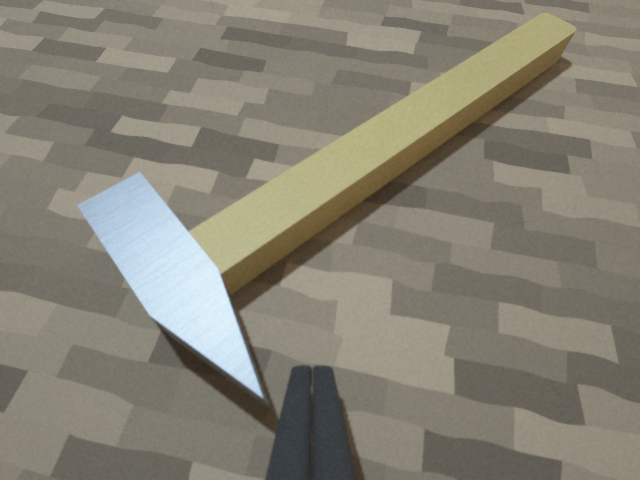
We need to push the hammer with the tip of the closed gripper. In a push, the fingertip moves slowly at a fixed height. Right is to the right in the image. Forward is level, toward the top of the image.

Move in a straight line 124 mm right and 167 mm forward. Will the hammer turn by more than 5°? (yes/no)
no
